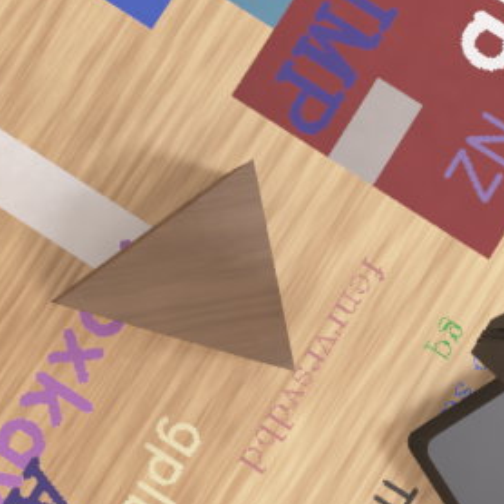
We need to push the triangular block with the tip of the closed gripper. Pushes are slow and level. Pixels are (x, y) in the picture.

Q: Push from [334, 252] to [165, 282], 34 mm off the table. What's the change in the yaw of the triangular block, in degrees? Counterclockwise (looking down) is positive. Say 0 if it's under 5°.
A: 0
